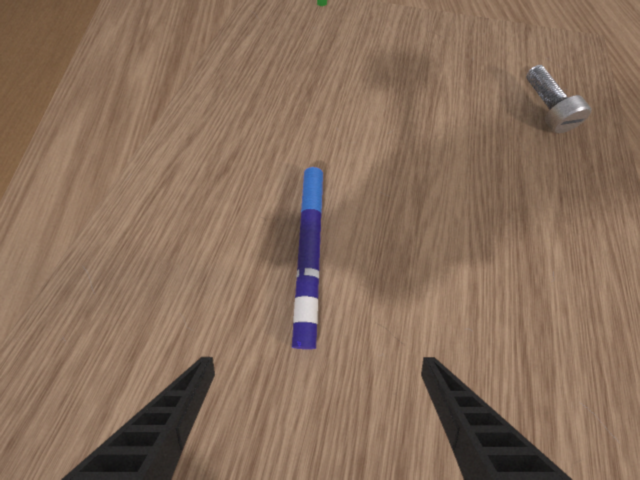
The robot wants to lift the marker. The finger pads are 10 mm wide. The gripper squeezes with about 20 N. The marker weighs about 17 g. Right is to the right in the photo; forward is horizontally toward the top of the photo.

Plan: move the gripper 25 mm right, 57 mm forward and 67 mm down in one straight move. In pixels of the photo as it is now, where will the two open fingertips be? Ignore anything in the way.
(288, 287) and (416, 287)

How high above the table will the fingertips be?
-2 mm

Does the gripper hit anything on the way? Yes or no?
Yes

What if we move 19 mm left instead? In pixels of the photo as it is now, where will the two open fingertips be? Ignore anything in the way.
(172, 365) and (380, 366)

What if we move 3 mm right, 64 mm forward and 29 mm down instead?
(248, 259) and (397, 260)
